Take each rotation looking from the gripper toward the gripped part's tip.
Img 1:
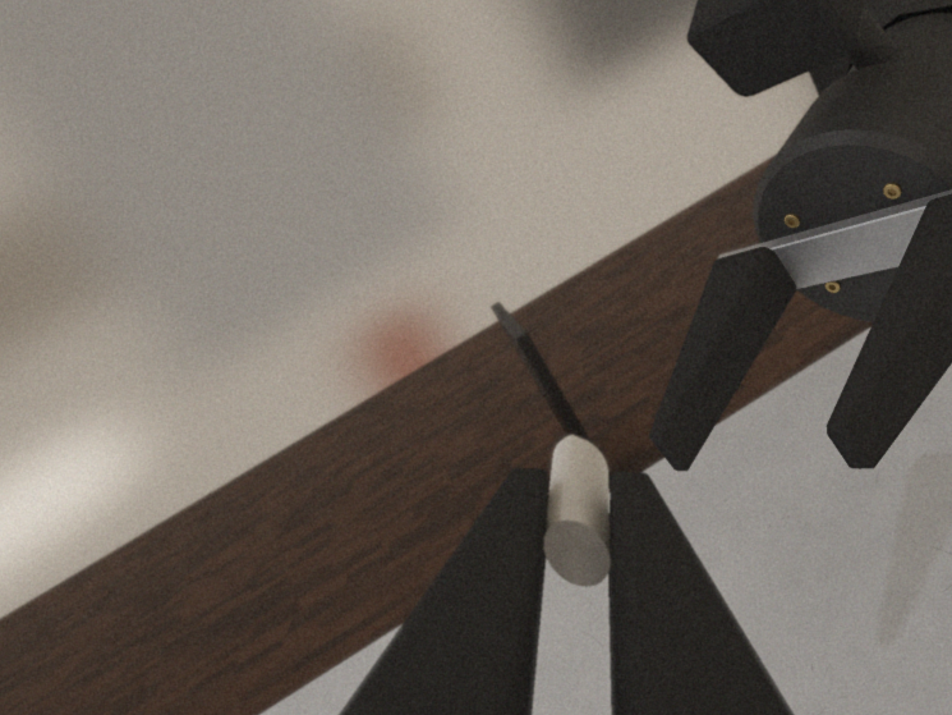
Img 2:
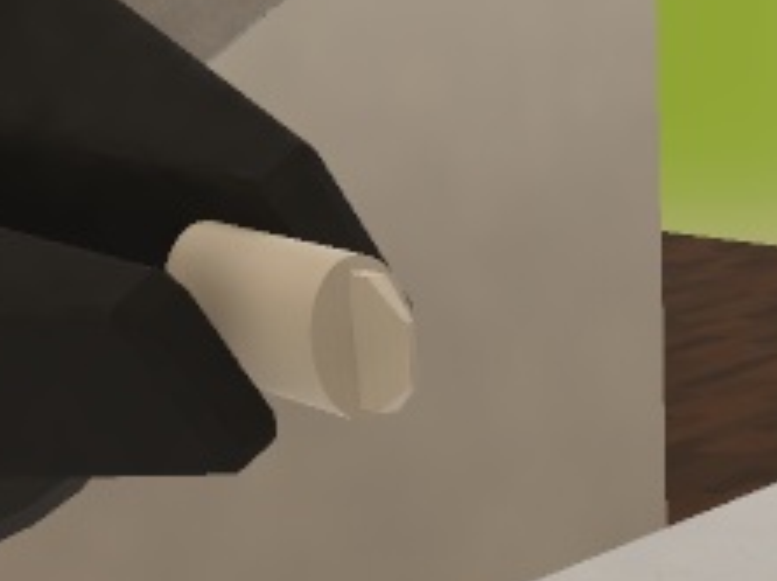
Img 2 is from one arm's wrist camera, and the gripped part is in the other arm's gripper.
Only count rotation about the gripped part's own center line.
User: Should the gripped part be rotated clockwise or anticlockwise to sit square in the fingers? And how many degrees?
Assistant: 30 deg clockwise
